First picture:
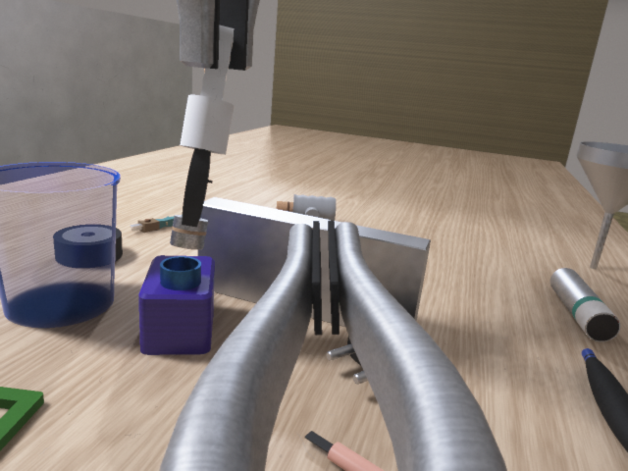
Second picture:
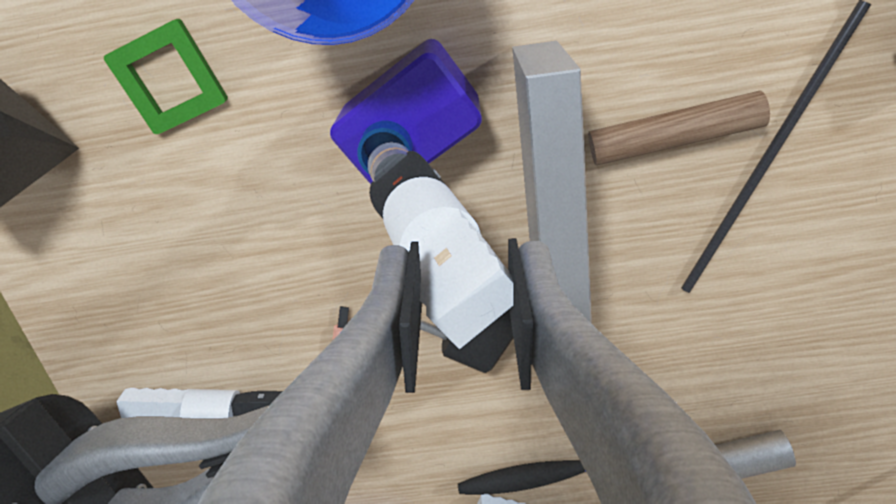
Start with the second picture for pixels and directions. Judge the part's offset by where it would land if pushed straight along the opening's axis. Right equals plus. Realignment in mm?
-3.0 mm
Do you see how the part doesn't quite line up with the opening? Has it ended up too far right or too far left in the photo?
It's ended up too far right.
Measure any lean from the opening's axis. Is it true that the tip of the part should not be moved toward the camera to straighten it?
No
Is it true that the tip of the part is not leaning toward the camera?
Yes
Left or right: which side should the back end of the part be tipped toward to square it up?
Left
